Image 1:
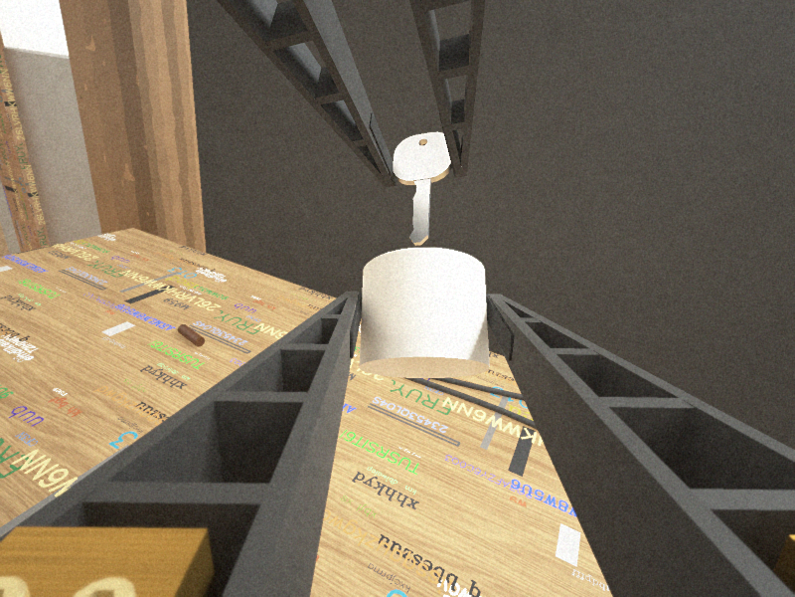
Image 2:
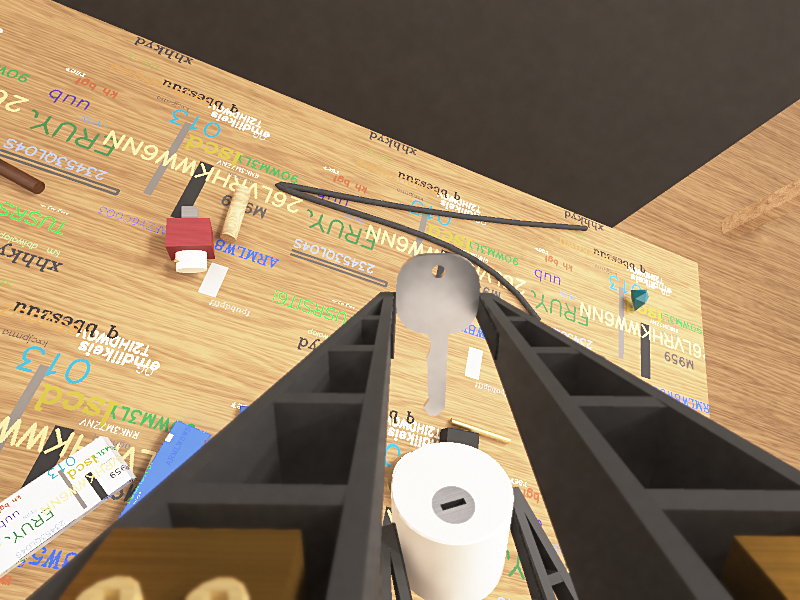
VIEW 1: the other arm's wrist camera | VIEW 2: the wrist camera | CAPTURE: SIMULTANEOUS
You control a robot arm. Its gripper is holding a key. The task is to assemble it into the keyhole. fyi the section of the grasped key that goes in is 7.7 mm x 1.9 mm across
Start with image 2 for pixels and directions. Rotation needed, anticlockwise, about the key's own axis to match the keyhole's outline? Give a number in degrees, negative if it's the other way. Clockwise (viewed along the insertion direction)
18
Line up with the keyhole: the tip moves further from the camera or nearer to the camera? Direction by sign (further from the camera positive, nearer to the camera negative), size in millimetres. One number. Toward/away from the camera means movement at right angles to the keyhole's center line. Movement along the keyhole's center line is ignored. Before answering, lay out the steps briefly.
Image 2: tip at (432, 414), keyhole at (453, 504)
Image 1: tip at (417, 243), keyhole at (418, 264)
Let g be the gap along the axis, d the offset away from image 2's camera, and s the offset to the right in image 2
s ≈ -7.7 mm
In image 2 it looks 26.8 mm out along the axis: 0.62 g + 0.79 d + 0.03 s = 26.8
In image 1 it looks 7.9 mm out along the axis: 0.92 g - 0.37 d + 0.13 s = 7.9
Solving: g = 17.8 mm, d = 20.2 mm
Answer: -20.2
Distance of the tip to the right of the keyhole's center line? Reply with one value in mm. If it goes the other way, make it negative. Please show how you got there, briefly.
Tip at (432, 414), keyhole at (453, 504)
Gap along the axis ≈ 17.9 mm
Pushed straight in, it lands at (432, 452)
Its miss has a component of 23.1 px to the left
Scale that way ≈ 3.01 px/mm
Offset = 23.1 / 3.01 = 7.7 mm
Answer: -7.7
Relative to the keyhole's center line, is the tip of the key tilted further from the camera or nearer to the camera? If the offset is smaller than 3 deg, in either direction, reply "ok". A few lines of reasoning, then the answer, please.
If it were straight, the key would be seen about 48° from end-on
It's seen about 56° from end-on
Its back end leans 56 - 48 = 8° further from the camera, so its tip points nearer to the camera
Answer: Nearer
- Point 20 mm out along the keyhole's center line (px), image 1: (418, 209)
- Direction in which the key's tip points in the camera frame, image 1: [-0.07, 0.90, -0.43]
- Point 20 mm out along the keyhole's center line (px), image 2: (455, 457)
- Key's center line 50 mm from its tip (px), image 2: (438, 271)
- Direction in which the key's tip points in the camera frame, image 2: [-0.01, 0.95, 0.32]
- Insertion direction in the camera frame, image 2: [0.02, 0.89, 0.45]
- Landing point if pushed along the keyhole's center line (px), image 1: (417, 288)
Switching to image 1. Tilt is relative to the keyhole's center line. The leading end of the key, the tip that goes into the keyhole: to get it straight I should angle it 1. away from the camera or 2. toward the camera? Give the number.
1
